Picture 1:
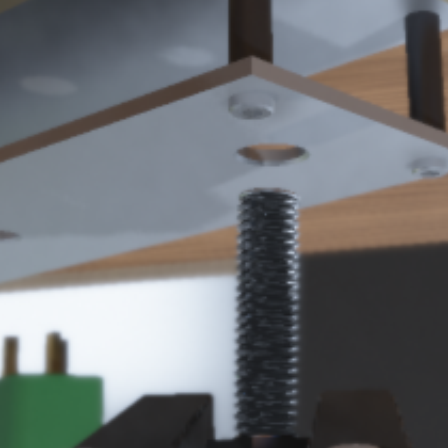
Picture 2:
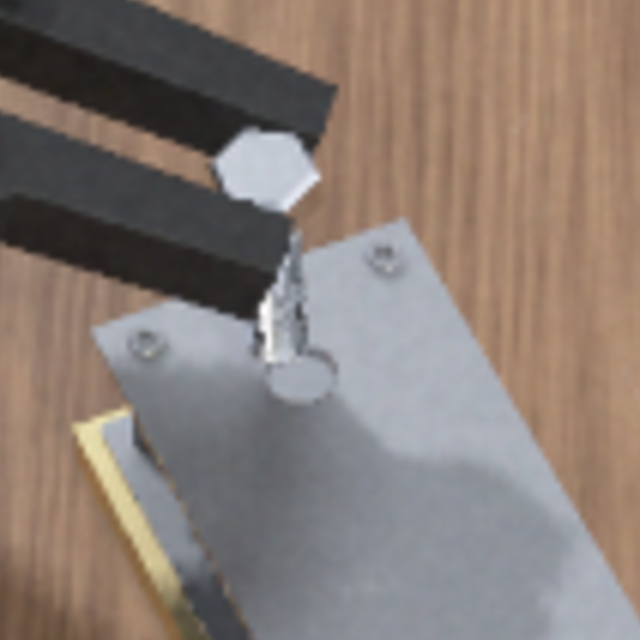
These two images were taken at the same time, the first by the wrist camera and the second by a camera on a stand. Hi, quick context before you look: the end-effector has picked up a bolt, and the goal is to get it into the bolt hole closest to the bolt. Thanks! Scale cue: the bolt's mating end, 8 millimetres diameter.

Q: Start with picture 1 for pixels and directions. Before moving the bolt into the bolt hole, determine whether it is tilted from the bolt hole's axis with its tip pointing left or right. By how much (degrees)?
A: Right, 2 deg
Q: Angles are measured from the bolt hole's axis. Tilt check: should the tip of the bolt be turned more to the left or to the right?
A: left
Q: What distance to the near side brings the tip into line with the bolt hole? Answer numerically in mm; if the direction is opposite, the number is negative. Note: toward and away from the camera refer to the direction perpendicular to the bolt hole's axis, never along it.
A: -2.8
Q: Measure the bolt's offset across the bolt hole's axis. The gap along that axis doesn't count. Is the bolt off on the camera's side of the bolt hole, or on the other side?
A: the camera's side
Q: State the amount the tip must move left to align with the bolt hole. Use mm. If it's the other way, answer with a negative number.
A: -0.5
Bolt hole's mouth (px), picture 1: (272, 155)
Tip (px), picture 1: (268, 195)
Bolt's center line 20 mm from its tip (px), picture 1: (266, 354)
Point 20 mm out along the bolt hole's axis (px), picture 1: (274, 308)
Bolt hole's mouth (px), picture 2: (300, 373)
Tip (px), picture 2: (278, 341)
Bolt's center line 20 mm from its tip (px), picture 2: (270, 248)
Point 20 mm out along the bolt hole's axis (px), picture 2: (298, 278)
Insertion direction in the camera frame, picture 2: [-0.05, 0.62, 0.78]
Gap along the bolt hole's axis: 6.2 mm
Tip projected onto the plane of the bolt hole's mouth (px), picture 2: (279, 370)
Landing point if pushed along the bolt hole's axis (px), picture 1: (267, 148)
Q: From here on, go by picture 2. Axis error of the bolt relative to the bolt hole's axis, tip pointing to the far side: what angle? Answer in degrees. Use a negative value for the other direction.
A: 1
